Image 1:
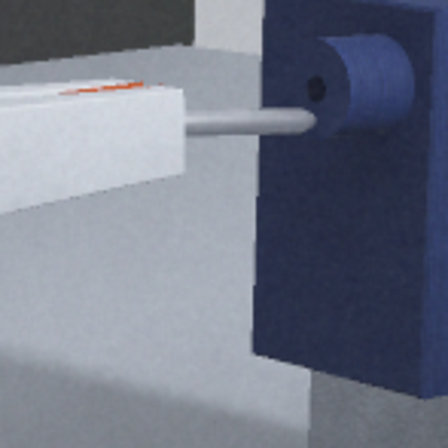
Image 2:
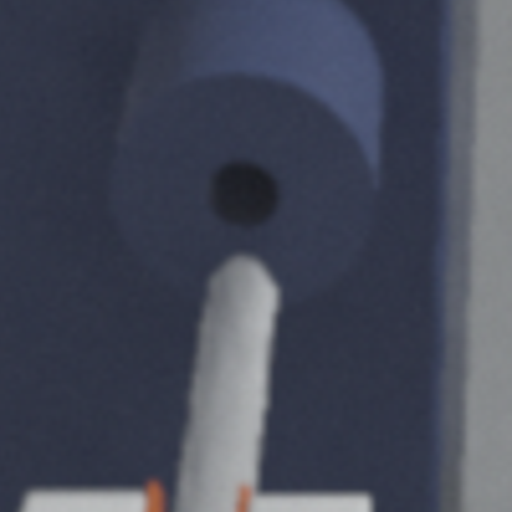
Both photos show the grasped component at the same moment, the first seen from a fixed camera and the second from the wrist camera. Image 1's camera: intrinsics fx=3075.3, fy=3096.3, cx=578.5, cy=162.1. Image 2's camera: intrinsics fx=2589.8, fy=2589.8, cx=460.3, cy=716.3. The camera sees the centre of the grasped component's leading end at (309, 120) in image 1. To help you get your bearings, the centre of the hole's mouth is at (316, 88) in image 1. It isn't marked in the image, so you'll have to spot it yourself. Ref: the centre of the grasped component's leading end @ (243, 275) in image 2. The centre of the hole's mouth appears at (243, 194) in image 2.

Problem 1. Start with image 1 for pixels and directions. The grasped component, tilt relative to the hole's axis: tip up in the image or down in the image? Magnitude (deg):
Down, 3°

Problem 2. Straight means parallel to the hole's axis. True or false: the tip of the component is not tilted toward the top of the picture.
True

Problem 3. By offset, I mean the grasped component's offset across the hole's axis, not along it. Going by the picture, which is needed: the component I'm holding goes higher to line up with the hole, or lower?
higher

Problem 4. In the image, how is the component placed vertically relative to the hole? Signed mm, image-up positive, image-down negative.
-5.7 mm

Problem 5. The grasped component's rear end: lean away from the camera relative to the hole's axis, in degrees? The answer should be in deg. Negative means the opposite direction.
-1

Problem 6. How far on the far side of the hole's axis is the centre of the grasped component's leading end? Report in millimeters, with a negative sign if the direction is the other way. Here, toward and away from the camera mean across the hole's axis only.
1.1
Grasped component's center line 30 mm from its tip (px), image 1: (187, 123)
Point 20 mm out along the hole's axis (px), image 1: (234, 95)
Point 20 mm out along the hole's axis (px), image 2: (222, 348)
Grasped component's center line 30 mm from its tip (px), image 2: (214, 504)
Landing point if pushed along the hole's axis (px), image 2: (244, 267)
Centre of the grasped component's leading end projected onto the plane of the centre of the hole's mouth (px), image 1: (314, 120)

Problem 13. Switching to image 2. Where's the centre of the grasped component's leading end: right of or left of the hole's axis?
Right
